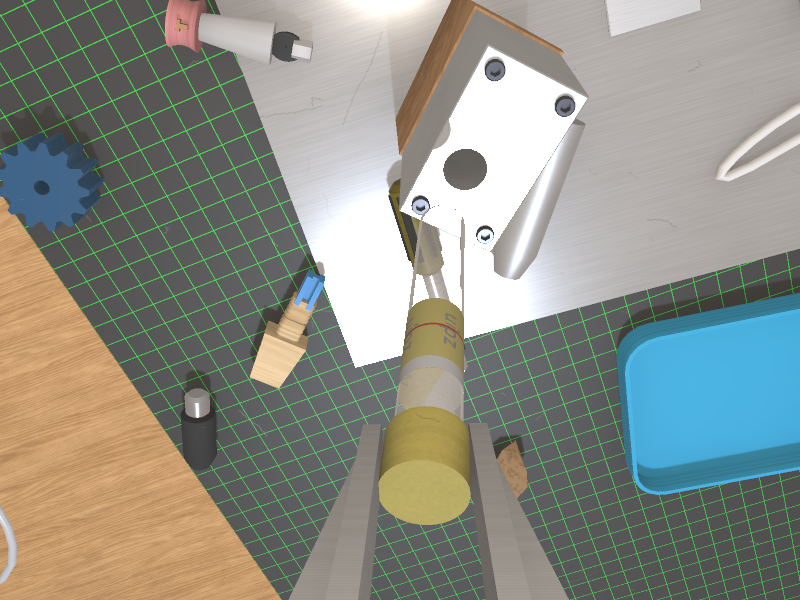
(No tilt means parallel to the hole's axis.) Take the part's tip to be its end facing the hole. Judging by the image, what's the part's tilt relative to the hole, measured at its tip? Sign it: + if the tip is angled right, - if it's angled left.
3°
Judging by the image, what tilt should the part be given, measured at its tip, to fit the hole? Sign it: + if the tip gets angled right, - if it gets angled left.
-3°
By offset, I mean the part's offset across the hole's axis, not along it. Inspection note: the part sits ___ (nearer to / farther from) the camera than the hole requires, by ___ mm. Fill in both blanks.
Farther from, 2.6 mm
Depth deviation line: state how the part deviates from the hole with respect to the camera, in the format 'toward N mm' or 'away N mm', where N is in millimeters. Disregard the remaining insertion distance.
away 2.6 mm
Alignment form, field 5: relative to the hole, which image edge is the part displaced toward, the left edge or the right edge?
Left edge
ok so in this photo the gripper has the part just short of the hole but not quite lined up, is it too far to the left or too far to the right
too far to the left
